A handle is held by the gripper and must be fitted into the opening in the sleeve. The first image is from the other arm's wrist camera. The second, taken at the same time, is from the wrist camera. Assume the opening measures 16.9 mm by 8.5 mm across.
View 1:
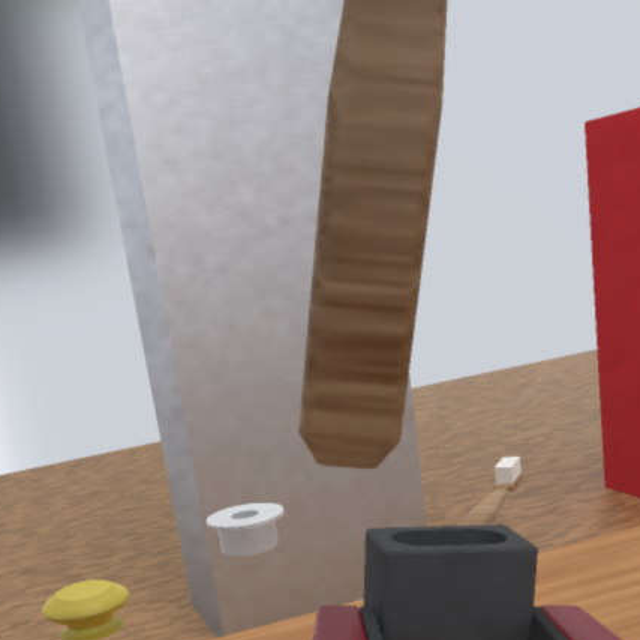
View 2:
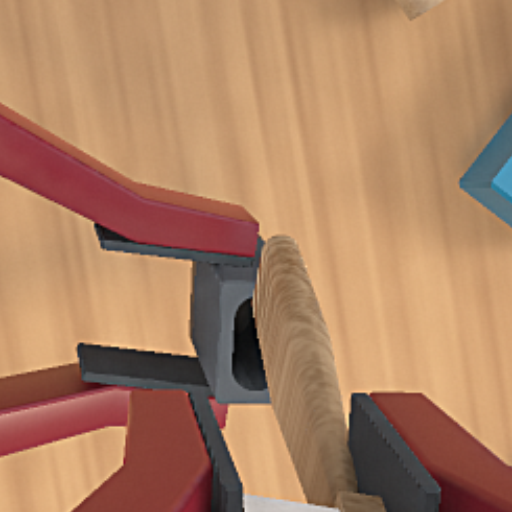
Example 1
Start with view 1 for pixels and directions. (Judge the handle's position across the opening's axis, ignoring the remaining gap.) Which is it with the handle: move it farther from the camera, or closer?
Move it farther from the camera, 4 mm.
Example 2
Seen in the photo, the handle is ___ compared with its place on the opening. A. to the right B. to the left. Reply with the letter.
B
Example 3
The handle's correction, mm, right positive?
15 mm
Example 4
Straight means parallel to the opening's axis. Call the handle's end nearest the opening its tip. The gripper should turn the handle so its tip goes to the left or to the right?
So the tip goes to the right.
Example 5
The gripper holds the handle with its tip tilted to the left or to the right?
The tip is tilted to the left.
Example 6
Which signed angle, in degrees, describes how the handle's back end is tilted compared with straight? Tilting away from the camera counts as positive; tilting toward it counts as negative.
-4°
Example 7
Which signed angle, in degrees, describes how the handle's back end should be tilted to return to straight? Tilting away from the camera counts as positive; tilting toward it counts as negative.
+4°
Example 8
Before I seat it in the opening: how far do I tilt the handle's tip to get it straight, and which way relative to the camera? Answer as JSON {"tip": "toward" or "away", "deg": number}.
{"tip": "toward", "deg": 4}
